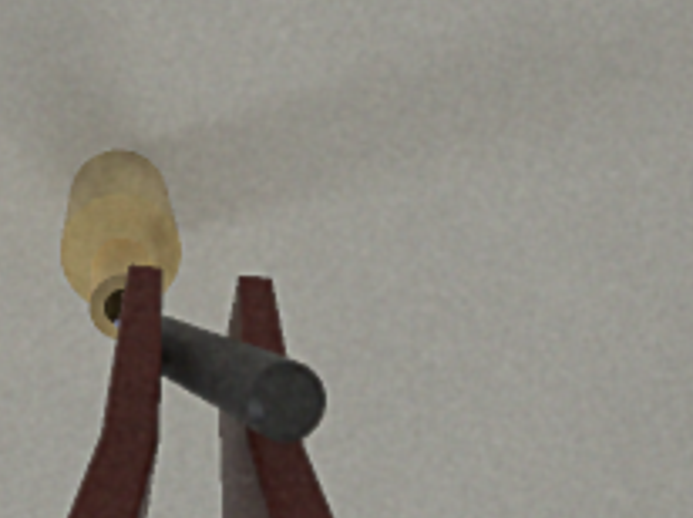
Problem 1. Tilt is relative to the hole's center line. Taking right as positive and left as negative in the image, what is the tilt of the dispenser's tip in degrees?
-10°
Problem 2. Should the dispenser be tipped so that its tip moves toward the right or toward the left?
Its tip should move toward the right.
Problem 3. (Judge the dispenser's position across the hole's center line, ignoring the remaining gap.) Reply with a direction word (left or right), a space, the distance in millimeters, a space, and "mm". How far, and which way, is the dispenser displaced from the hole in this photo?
left 1.2 mm
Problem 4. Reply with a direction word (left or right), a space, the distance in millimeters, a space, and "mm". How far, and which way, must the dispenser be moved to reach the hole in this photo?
right 1.2 mm
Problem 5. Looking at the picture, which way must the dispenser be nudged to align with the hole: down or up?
Down
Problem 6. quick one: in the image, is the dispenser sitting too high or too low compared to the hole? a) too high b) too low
a
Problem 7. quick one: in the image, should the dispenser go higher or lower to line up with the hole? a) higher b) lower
b
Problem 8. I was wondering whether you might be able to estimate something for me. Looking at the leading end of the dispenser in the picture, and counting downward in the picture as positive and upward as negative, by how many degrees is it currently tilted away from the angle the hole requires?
+11°
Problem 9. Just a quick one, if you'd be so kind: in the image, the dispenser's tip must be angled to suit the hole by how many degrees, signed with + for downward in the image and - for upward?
-11°
